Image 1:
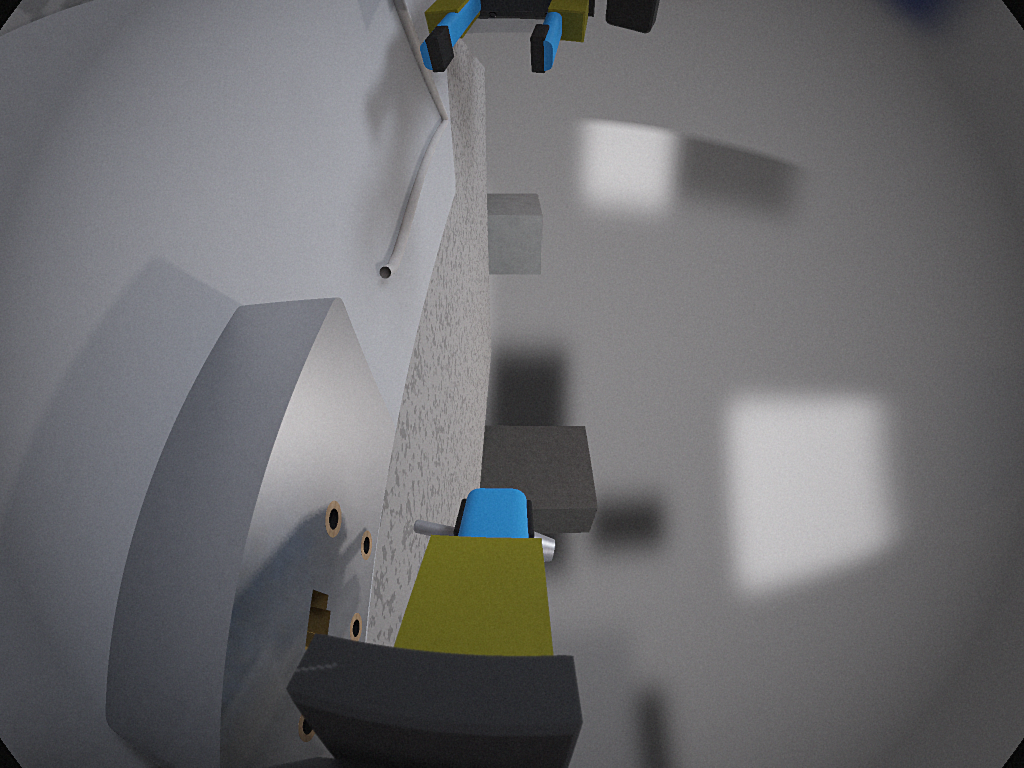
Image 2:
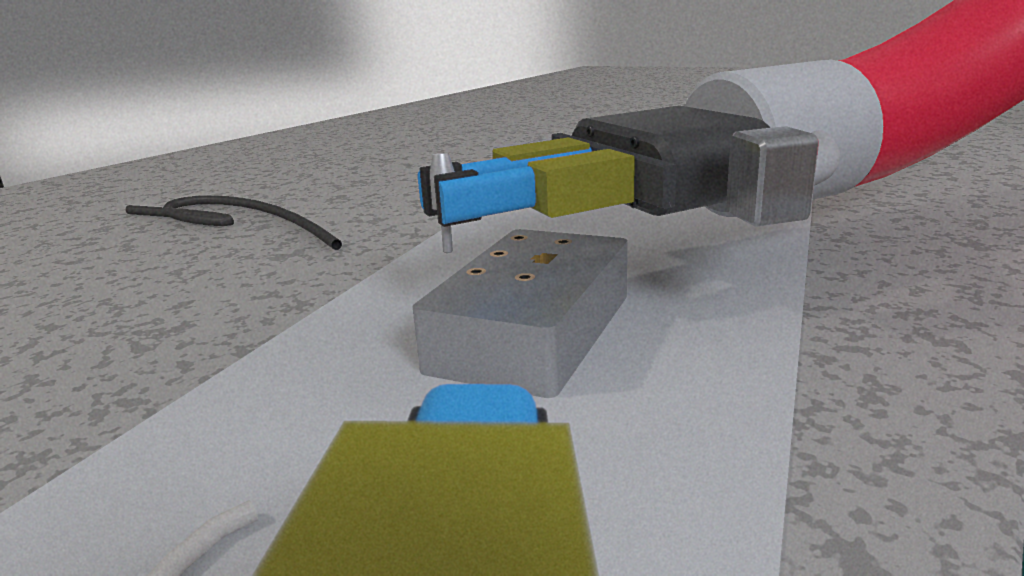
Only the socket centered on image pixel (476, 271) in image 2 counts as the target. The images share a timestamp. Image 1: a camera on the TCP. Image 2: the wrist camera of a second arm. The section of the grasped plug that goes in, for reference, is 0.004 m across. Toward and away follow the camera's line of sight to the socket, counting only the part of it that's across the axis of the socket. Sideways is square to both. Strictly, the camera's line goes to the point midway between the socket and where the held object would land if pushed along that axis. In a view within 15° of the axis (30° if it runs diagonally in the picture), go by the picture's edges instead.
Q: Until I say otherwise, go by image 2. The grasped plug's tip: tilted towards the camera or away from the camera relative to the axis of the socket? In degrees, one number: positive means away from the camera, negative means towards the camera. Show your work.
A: Tip at (448, 252)
30 mm back along its center line: (442, 177)
If it were straight, that would be at (441, 179)
The difference has a component of 2.7 px away from the camera
At about 0.6 px/mm, that's 2.7 / 0.6 = 4.5 mm
Its tail end leans asin(4.5 / 30) = 9° that way, so its tip points towards the camera
=> -9

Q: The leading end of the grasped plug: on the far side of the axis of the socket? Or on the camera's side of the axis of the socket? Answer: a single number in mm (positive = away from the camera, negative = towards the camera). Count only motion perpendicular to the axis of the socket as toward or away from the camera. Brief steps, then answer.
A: Image 2: tip at (448, 252), socket at (476, 271)
Image 1: tip at (414, 525), socket at (366, 545)
Let g be the gap along the axis, d the offset away from image 2's camera, and s the offset to the right in image 2
s ≈ -10.8 mm
In image 2 it looks 8.4 mm out along the axis: 0.93 g + 0.36 d + 0.01 s = 8.4
In image 1 it looks -7.1 mm across the axis (down is positive): 0.96 d + 0.29 s = -7.1
Solving: g = 10.7 mm, d = -4.1 mm
=> -4.1

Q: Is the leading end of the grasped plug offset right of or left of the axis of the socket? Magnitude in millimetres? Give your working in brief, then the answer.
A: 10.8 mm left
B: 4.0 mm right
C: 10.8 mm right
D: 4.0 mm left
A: Tip at (448, 252), socket at (476, 271)
Gap along the axis ≈ 10.7 mm
Pushed straight in, it lands at (450, 277)
Its miss has a component of 26.3 px left
Scale that way ≈ 2.44 px/mm
Offset = 26.3 / 2.44 = 10.8 mm
=> A
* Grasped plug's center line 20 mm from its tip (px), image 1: (484, 539)
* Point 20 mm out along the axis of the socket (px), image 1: (440, 552)
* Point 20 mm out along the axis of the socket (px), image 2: (472, 225)
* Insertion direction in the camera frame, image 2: [0.05, 0.92, 0.38]
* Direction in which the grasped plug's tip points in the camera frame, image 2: [0.05, 0.97, 0.24]
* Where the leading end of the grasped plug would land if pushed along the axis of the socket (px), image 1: (379, 522)

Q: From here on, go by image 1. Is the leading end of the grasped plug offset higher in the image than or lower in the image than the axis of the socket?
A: Higher

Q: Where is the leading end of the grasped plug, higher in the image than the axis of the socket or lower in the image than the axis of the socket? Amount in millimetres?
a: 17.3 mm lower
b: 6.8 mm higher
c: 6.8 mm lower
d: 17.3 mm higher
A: b
